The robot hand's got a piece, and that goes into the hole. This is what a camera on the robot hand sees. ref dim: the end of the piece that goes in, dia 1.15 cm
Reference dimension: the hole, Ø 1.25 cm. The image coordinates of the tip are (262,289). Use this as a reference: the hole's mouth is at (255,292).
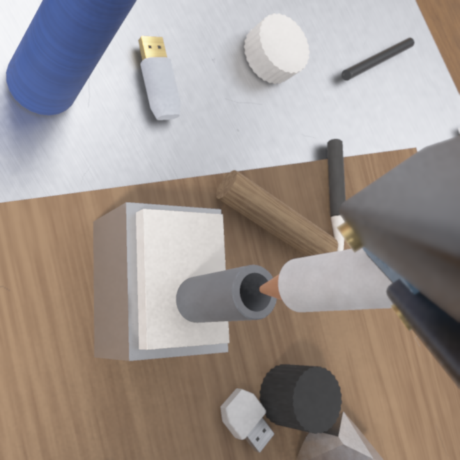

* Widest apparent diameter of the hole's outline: 39 px
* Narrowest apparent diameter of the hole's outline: 32 px
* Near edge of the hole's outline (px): (239,294)
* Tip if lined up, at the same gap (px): (263,291)
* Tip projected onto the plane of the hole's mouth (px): (254,290)
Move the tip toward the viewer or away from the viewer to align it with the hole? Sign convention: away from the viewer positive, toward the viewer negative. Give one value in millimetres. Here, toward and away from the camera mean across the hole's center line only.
0.4
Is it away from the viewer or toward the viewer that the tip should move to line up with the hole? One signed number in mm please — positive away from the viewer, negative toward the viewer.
0.4
